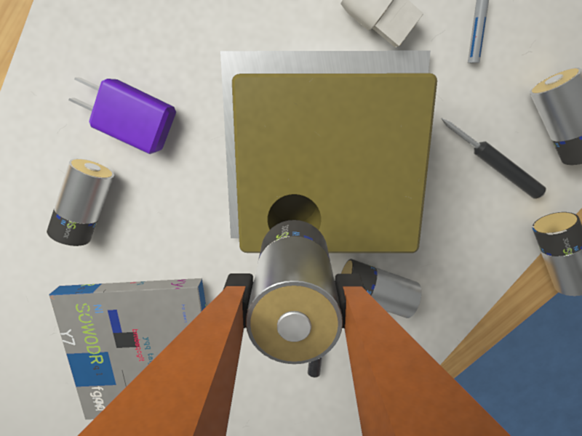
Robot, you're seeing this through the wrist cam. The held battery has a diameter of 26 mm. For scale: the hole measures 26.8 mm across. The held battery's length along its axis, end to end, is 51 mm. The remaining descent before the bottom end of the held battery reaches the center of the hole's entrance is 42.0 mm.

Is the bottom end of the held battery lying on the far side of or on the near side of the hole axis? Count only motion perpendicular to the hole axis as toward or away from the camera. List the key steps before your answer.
Leading end at (294, 251), hole at (294, 220)
Gap along the axis ≈ 42.0 mm
Pushed straight in, it lands at (294, 217)
Its miss has a component of 2.1 px to the near side
Scale that way ≈ 1.92 px/mm
Offset = 2.1 / 1.92 = 1.1 mm
So: Near side
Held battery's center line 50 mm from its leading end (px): (294, 325)
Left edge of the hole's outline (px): (267, 220)
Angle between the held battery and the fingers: 0 deg
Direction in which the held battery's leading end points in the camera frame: [0.01, -0.31, 0.95]
